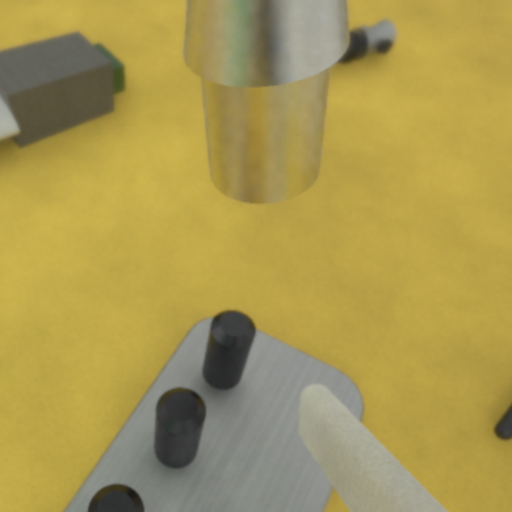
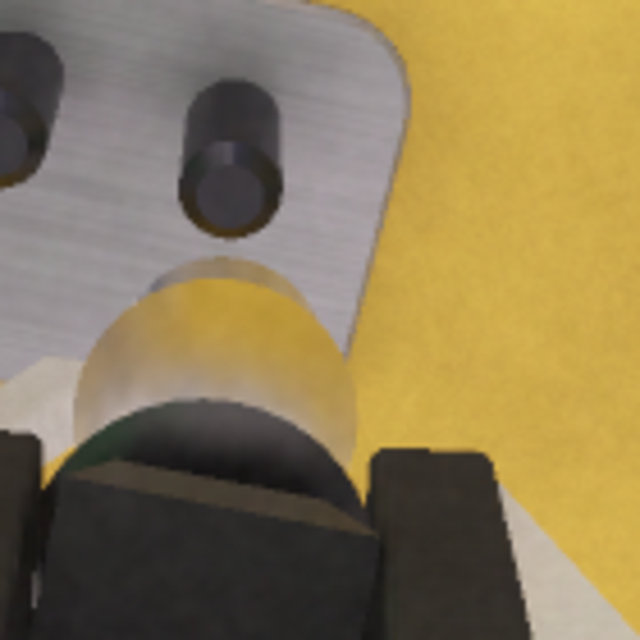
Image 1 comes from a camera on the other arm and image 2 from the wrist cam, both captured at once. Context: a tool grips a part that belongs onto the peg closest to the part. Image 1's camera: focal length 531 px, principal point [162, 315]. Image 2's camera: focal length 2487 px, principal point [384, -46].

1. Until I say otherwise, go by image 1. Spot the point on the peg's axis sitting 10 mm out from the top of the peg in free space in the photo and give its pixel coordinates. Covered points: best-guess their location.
[240, 298]
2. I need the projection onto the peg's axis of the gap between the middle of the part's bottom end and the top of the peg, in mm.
46
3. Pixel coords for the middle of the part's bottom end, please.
[264, 169]
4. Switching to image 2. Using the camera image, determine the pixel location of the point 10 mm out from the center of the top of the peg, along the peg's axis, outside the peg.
[228, 230]
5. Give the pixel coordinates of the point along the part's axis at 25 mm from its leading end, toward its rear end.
[214, 431]
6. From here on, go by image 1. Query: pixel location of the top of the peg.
[234, 323]
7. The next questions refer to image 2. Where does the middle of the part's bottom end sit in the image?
[221, 359]
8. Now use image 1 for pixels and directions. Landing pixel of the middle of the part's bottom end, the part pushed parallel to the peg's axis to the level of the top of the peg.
[227, 321]
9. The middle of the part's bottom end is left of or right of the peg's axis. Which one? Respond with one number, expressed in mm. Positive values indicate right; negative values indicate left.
-2
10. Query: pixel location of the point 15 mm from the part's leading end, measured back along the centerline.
[264, 85]
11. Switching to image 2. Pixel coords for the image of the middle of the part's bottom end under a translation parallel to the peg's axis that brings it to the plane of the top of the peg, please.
[230, 182]
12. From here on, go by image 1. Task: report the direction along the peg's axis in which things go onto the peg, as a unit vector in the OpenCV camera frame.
[-0.03, 0.57, 0.82]
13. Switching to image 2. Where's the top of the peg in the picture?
[230, 196]
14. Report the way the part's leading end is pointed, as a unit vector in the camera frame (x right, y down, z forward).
[-0.04, -0.06, 1.00]
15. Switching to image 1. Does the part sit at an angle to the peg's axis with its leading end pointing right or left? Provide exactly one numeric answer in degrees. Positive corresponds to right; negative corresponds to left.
11
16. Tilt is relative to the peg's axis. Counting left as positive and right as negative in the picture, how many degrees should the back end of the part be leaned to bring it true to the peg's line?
-11°
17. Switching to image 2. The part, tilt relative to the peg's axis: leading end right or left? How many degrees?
1° right
